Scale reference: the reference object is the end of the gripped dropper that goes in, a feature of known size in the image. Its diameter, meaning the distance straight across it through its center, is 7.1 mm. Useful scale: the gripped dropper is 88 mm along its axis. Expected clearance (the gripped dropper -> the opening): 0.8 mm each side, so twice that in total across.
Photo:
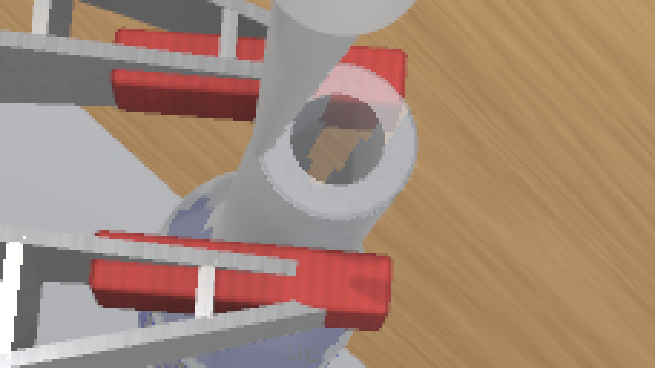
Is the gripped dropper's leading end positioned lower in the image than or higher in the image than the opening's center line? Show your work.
Leading end at [259, 148], opening at [337, 139]
Gap along the axis ≈ 22.0 mm
Pushed straight in, it lands at [235, 206]
Its miss has a component of 67.3 px toward the bottom of the picture
Scale that way ≈ 10.81 px/mm
Offset = 67.3 / 10.81 = 6.2 mm
=> Lower
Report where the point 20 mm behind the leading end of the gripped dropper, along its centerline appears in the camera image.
[289, 79]
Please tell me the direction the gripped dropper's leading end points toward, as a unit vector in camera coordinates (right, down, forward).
[-0.02, 0.22, 0.98]
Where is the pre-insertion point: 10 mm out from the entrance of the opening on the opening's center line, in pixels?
[353, 111]
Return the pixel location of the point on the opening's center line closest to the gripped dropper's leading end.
[376, 72]
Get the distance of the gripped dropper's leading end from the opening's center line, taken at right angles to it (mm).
11.3
